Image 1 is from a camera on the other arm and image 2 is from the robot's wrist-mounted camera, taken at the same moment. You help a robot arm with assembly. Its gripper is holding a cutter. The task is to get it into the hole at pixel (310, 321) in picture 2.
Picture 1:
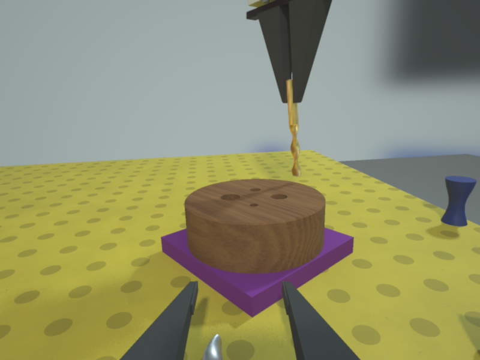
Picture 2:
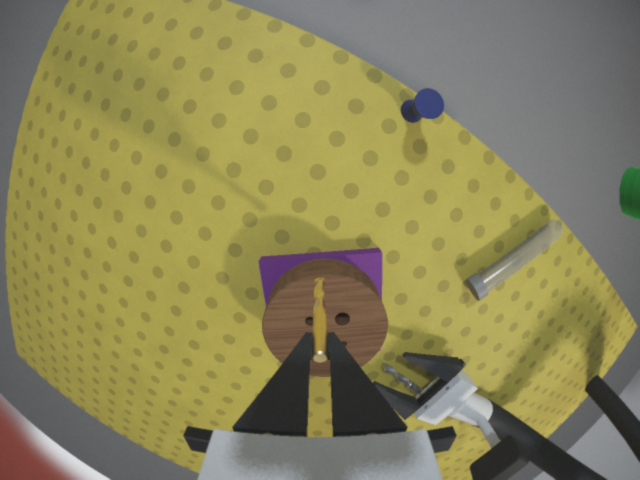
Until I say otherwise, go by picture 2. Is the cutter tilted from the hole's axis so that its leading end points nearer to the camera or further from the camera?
nearer

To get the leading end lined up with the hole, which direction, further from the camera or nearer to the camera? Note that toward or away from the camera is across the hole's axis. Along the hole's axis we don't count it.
further

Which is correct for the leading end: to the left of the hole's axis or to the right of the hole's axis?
right

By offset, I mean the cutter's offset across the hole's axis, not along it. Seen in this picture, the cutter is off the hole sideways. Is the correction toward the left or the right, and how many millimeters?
Toward the left, 6.7 mm
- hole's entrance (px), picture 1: (255, 189)
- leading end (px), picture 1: (296, 175)
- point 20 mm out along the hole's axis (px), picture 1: (254, 166)
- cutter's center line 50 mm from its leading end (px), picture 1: (293, 118)
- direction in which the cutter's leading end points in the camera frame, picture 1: [0.11, 0.94, 0.31]
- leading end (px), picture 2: (319, 279)
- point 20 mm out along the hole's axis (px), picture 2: (309, 335)
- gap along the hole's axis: 6.7 mm
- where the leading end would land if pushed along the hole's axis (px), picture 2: (319, 275)
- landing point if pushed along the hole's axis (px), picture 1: (296, 182)
